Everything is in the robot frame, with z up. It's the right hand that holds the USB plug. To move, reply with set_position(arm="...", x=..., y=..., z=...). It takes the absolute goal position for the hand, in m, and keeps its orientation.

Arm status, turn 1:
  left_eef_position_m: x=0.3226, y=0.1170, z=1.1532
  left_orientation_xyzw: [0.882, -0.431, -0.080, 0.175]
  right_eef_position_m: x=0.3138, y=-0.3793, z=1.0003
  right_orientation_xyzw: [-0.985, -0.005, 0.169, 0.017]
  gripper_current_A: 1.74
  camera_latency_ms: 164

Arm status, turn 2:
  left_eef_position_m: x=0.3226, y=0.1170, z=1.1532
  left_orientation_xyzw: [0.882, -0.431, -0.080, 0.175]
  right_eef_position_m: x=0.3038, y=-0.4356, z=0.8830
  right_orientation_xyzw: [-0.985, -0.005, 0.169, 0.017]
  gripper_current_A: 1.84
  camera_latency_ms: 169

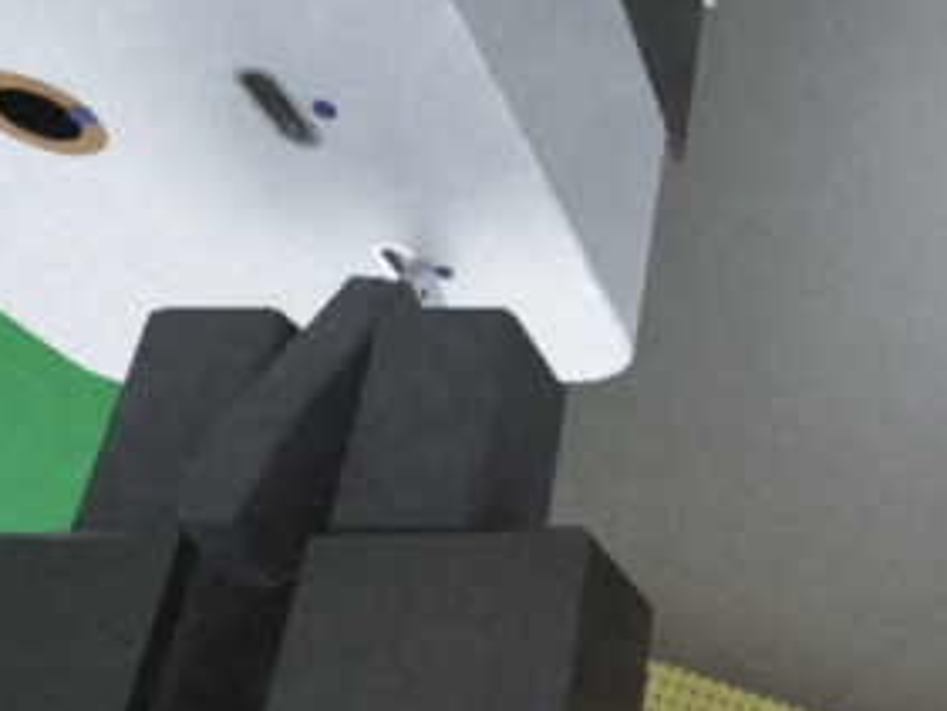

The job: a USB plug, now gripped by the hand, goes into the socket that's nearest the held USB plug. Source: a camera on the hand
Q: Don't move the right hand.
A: set_position(arm="right", x=0.3038, y=-0.4356, z=0.8830)
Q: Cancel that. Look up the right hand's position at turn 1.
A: x=0.3138, y=-0.3793, z=1.0003
